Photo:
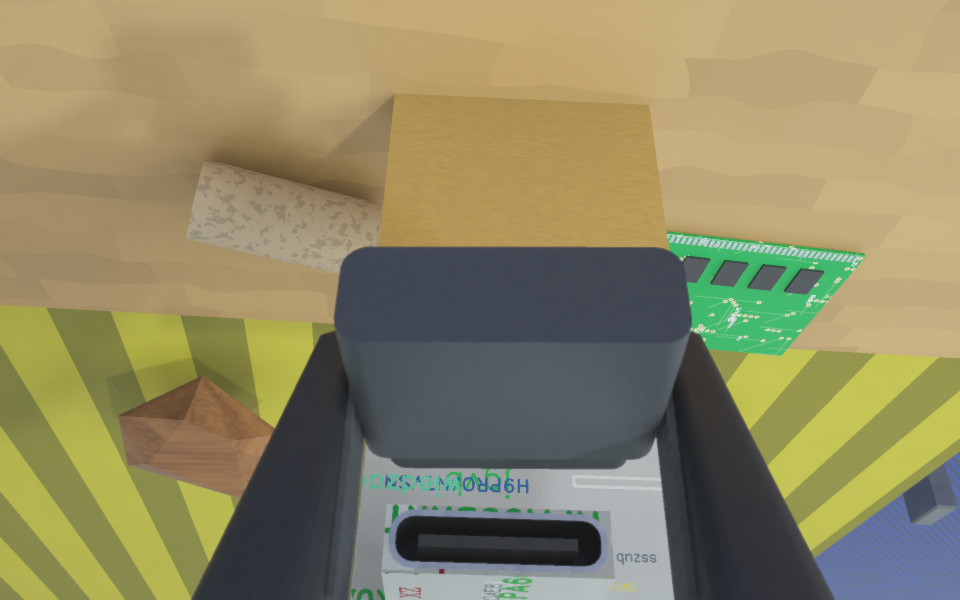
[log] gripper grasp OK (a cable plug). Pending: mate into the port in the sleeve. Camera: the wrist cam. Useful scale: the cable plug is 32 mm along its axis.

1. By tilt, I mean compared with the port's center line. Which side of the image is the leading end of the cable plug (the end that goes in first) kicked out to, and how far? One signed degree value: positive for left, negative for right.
-4°

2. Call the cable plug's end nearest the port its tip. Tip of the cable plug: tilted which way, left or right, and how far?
4° to the right

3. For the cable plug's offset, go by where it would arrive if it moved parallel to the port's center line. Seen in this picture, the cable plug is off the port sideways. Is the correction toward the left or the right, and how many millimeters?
Toward the right, 1 mm

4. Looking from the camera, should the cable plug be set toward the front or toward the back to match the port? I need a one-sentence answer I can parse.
It should be set toward the front.

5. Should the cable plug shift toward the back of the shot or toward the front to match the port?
Toward the front

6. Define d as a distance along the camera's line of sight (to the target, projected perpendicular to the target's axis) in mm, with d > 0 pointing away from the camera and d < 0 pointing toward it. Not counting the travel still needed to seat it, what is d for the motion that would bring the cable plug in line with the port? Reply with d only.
-2
